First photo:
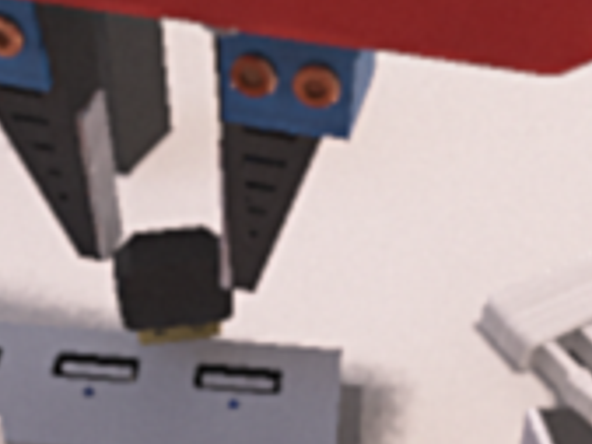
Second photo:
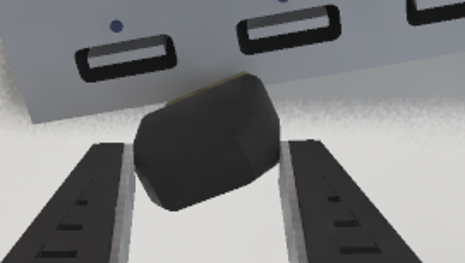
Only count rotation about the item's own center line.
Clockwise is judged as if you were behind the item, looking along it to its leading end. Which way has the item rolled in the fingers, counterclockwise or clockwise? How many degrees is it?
counterclockwise, 24 degrees
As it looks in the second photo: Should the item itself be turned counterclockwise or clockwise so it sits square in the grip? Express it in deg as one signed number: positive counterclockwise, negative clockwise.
-24
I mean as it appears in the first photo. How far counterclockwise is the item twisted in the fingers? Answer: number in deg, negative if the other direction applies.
24
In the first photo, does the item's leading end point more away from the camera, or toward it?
away
